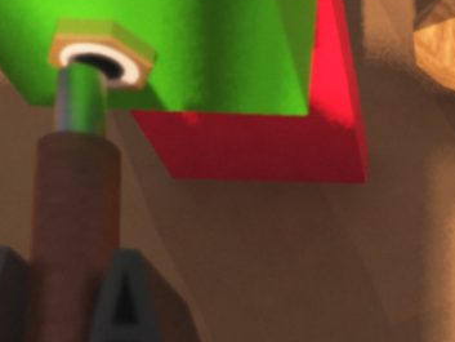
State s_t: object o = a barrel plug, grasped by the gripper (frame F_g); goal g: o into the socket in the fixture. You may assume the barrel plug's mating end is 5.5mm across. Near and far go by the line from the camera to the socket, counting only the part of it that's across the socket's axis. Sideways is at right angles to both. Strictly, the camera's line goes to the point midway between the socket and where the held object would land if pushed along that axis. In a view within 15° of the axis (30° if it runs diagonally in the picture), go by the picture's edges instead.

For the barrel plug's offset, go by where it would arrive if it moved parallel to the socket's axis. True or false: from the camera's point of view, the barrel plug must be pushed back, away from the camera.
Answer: True
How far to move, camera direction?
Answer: 1.5 mm away from the camera.
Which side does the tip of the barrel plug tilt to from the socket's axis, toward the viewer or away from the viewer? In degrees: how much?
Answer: away, 5.2 deg
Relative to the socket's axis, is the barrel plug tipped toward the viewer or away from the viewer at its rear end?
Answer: toward
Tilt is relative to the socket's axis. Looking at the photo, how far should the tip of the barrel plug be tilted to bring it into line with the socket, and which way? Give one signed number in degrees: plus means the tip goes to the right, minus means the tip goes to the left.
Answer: 6.0°
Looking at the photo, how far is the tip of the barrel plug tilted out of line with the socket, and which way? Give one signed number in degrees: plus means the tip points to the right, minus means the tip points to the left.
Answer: -6.0°
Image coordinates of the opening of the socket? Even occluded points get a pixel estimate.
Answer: (100, 66)
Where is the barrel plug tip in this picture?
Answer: (82, 72)
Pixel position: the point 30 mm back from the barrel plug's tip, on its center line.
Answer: (73, 304)
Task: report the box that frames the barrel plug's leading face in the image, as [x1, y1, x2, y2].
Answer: [64, 62, 99, 82]
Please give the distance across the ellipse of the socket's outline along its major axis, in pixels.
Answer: 53 px
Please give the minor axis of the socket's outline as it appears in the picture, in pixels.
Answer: 25 px
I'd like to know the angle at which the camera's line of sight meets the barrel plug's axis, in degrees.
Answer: 54.3 deg
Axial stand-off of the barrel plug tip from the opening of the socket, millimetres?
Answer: 2.4 mm
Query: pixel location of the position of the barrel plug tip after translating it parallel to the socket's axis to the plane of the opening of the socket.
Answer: (85, 55)
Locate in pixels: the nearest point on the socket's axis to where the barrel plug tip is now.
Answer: (97, 83)
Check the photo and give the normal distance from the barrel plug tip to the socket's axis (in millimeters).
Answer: 2.3 mm
